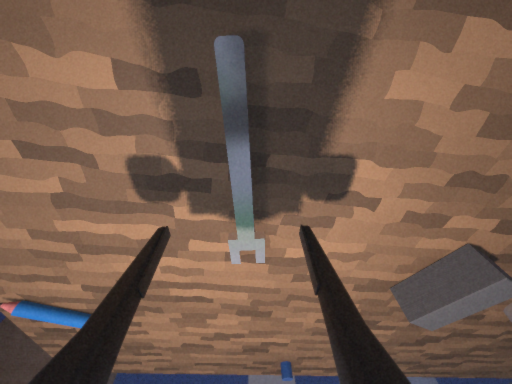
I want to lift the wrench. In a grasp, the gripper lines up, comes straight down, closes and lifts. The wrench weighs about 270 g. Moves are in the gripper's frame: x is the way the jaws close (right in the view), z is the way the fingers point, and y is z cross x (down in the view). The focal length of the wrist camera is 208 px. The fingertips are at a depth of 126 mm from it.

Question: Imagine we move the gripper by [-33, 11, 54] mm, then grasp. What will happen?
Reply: A finger hits the wrench on the way in.

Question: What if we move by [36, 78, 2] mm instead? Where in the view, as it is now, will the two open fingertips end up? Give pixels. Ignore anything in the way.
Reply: [235, 296] and [329, 294]

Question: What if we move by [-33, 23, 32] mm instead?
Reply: [146, 222] and [246, 221]
